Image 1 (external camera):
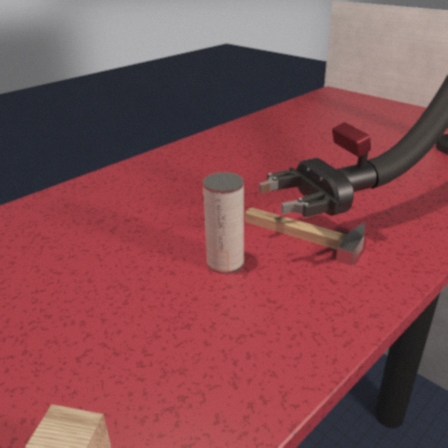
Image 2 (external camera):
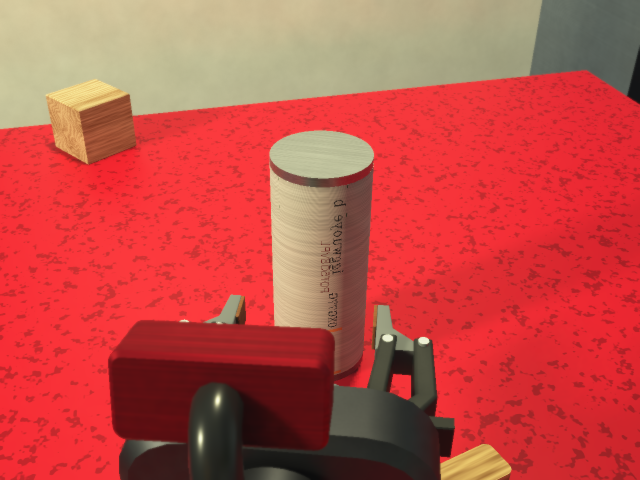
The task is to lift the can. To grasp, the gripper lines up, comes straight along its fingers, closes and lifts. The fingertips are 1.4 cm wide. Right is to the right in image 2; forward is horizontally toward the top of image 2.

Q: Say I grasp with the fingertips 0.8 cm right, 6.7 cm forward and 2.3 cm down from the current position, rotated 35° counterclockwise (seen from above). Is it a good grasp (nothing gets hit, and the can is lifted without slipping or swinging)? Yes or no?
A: Yes
